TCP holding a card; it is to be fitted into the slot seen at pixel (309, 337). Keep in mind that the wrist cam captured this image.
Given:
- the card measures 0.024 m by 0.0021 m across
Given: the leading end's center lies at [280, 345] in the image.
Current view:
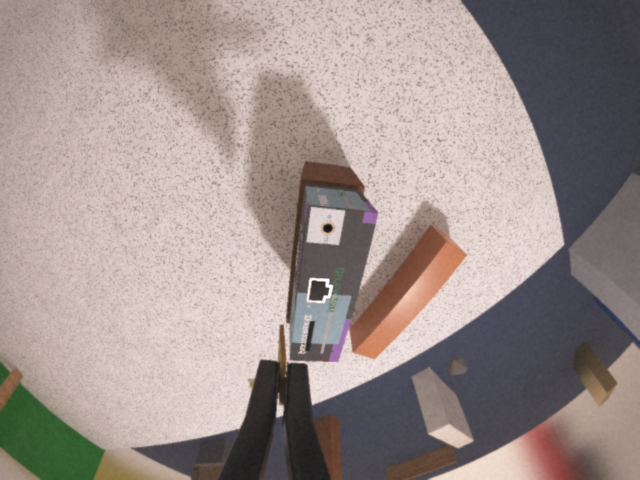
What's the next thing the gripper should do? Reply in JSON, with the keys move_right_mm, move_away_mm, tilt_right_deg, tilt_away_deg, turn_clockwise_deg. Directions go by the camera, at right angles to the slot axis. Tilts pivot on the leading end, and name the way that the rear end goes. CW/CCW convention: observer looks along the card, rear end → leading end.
{"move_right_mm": 15.2, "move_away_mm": 5.2, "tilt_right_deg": -4, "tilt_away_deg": 18, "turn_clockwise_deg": 0}
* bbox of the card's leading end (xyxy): [277, 324, 283, 364]
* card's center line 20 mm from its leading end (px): [281, 367]
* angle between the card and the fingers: 19°
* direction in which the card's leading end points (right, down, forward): [-0.15, -0.14, 0.98]
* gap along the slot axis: 10.1 mm
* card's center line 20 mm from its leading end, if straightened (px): [279, 377]
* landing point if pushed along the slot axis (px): [281, 331]
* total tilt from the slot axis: 18°
